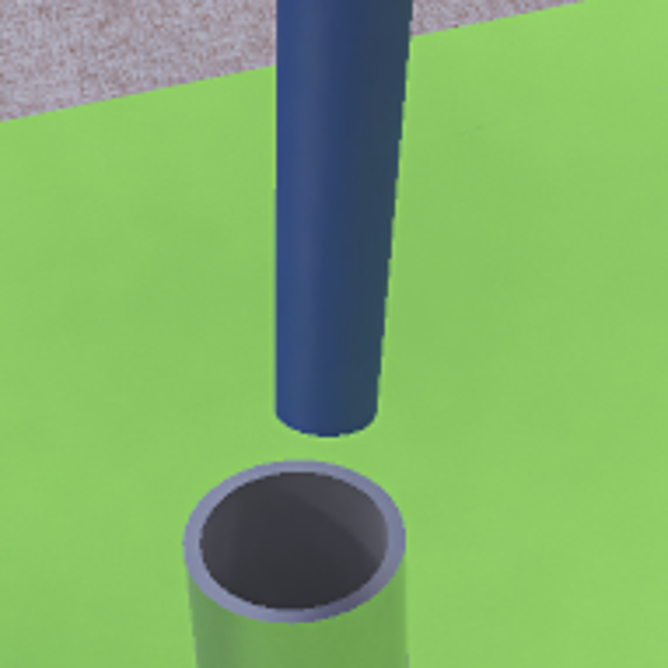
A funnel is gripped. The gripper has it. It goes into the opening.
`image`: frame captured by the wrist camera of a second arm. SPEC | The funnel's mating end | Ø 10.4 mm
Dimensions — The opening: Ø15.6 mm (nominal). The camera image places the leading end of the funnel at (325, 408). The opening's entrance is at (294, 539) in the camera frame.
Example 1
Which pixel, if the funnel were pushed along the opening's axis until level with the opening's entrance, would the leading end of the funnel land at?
(330, 503)

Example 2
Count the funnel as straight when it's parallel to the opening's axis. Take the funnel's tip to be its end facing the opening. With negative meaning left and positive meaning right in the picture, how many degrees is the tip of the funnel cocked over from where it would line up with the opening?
-5°

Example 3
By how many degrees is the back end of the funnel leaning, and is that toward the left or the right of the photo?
5°, toward the right.

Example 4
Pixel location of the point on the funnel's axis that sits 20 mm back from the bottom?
(336, 182)

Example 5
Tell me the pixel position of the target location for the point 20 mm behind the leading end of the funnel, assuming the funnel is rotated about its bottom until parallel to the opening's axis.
(315, 212)

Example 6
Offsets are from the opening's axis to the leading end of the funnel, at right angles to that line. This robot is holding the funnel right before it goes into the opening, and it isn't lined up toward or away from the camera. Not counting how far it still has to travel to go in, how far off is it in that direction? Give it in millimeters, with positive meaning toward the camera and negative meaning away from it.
-4 mm

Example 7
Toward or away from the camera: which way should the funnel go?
Toward the camera

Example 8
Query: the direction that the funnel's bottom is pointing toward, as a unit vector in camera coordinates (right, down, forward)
[-0.04, 0.79, 0.62]

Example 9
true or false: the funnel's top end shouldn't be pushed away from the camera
true

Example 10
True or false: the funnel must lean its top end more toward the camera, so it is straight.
True

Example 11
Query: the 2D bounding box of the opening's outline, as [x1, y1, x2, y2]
[200, 471, 388, 610]
